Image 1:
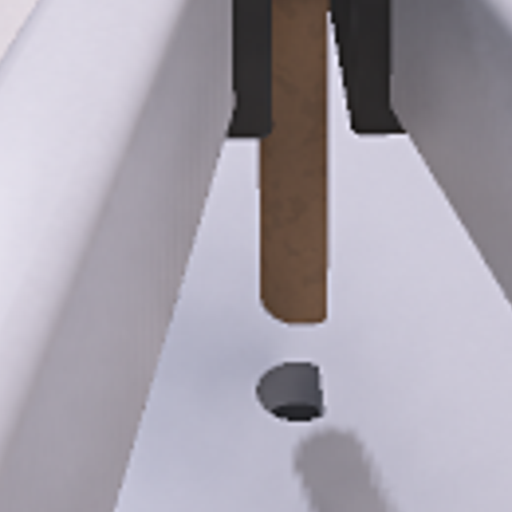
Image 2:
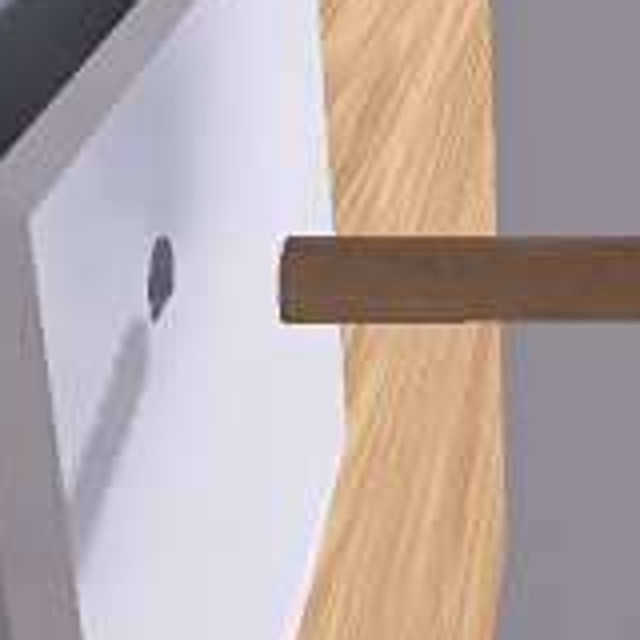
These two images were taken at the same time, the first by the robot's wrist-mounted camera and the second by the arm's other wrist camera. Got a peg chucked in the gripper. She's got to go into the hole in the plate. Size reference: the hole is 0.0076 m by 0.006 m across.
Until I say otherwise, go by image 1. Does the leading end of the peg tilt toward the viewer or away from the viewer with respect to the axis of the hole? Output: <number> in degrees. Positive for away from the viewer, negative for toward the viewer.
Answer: 0.0
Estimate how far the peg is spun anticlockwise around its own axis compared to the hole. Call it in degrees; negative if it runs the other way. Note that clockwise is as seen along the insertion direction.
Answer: 0.0
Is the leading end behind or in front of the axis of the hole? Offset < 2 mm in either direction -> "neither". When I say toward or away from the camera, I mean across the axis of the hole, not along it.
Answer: neither
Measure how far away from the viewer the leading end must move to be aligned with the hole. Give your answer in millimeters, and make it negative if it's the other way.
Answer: -0.8
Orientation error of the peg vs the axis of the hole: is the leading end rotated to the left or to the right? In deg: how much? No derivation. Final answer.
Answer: 0.0°
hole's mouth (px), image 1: [297, 390]
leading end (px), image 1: [301, 297]
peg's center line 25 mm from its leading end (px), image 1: [300, 58]
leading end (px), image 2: [287, 282]
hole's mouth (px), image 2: [161, 282]
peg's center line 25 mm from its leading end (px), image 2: [598, 281]
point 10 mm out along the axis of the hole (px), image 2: [287, 282]
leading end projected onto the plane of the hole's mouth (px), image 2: [164, 283]
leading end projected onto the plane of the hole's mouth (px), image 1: [301, 384]
